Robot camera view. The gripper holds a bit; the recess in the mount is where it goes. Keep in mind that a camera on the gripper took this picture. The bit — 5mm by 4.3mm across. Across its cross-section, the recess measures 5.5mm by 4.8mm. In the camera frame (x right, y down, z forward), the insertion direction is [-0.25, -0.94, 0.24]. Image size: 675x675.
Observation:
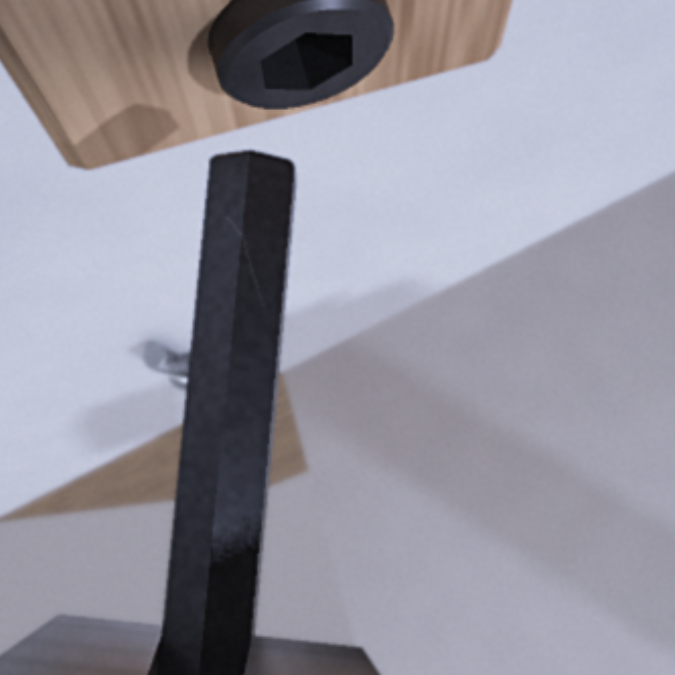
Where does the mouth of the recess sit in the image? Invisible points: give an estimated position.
(307,62)
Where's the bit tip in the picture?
(254,163)
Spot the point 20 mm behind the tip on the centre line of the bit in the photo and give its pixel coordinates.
(216,559)
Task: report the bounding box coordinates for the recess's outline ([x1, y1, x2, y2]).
[261, 32, 353, 90]
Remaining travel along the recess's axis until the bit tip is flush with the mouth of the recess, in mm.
4 mm
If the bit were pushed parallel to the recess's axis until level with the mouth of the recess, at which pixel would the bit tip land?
(234,90)
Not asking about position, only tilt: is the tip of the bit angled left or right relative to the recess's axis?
right
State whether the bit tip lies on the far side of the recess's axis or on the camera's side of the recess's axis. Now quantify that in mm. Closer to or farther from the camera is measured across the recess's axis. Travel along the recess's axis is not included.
0 mm
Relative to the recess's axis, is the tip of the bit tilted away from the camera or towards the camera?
towards
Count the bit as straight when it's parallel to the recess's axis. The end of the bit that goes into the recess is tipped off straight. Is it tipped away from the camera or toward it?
toward
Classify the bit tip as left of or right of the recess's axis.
left
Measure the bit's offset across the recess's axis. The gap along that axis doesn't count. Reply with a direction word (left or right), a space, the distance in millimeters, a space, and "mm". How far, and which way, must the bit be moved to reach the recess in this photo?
right 4 mm
